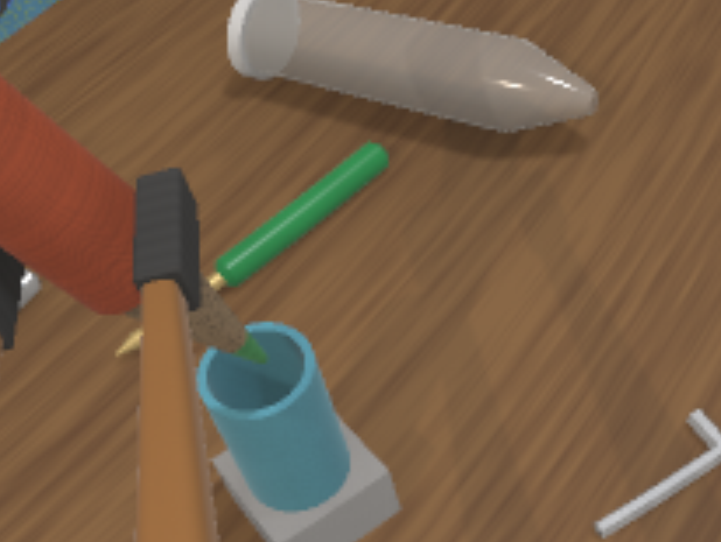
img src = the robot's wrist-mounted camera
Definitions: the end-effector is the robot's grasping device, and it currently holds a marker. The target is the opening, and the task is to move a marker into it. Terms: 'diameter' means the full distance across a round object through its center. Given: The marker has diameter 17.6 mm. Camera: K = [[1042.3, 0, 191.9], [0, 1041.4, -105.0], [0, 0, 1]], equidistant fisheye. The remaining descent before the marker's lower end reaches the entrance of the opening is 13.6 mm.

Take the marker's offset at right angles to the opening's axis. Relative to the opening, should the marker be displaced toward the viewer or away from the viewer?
Away from the viewer
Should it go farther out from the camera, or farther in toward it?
Farther out from the camera, 9 mm.
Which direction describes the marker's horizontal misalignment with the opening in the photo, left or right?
Right
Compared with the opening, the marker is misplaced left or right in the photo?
Right
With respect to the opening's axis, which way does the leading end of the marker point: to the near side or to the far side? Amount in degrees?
1.5° to the far side
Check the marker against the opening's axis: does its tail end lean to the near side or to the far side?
Near side
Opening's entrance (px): (255, 369)
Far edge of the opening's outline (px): (240, 334)
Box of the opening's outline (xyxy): [206, 330, 304, 410]
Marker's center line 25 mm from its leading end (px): (174, 296)
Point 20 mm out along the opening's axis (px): (226, 303)
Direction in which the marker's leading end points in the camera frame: [0.58, 0.66, 0.48]
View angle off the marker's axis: 41.1°
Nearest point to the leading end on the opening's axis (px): (236, 325)
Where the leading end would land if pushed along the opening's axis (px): (282, 402)
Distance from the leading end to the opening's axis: 10 mm
